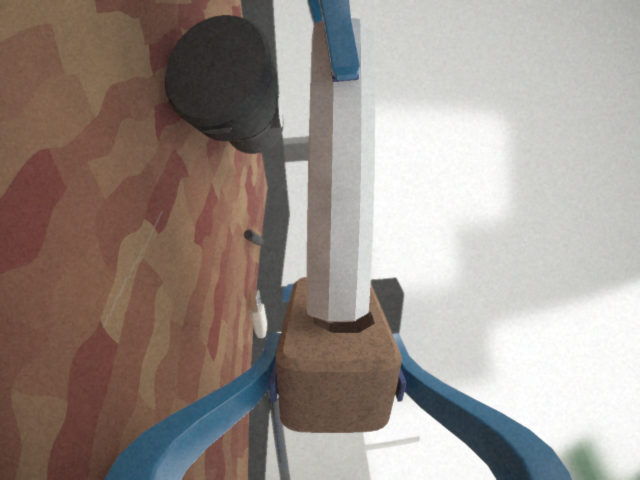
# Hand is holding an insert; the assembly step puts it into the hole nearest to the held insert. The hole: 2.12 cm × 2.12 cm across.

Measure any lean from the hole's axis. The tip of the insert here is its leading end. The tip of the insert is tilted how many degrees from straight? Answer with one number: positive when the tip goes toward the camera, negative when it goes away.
+5°

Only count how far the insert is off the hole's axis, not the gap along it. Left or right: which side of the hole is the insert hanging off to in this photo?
left

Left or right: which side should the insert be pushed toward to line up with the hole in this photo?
right
